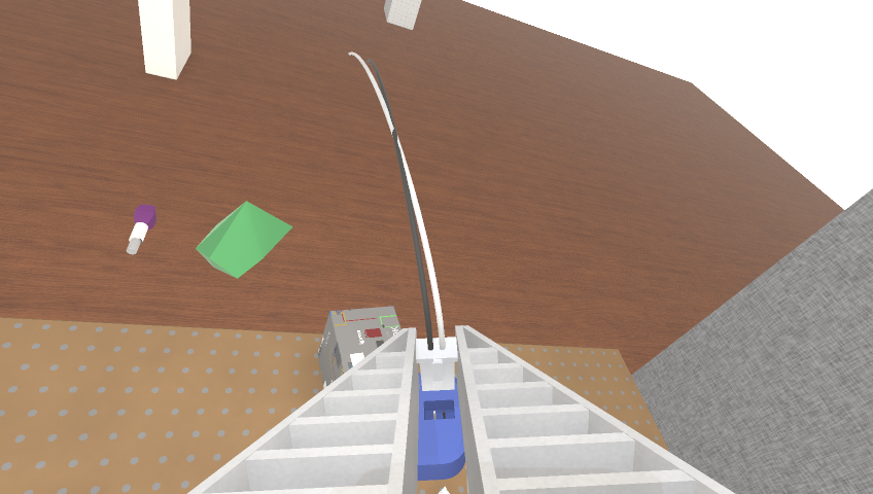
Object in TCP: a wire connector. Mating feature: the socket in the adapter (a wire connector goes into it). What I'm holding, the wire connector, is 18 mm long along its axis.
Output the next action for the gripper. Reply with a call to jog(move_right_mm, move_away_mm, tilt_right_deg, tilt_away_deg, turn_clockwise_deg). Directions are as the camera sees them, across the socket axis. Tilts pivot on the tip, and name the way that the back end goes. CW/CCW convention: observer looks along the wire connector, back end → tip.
jog(-0.1, 0.0, 0, 0, 0)
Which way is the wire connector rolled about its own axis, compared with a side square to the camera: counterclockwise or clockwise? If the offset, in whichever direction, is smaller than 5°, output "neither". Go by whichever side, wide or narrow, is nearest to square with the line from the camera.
neither
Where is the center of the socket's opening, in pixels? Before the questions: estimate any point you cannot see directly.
(439, 409)
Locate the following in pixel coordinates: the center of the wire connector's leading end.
(438, 381)
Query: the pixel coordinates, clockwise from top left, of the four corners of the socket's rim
(423, 401), (453, 399), (454, 418), (424, 420)
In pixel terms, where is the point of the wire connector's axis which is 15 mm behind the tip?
(436, 354)
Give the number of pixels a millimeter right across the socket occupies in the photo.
3.2
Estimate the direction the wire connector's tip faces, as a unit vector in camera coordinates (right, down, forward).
[0.02, 0.70, 0.71]
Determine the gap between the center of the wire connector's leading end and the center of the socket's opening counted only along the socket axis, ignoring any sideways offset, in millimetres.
18.4 mm
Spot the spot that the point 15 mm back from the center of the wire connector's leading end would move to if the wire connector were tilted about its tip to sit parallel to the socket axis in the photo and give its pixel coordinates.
(436, 354)
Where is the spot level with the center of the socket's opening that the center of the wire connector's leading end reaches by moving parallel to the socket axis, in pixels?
(439, 409)
